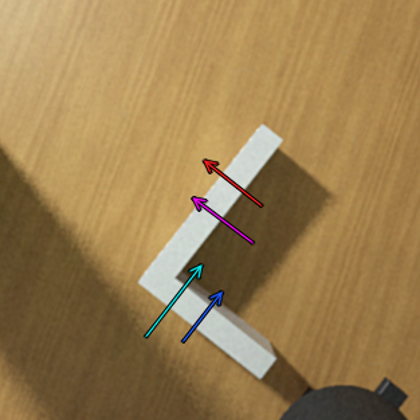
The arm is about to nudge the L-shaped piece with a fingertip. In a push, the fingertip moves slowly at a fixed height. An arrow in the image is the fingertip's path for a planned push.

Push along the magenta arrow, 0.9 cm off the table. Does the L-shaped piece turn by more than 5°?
Yes.
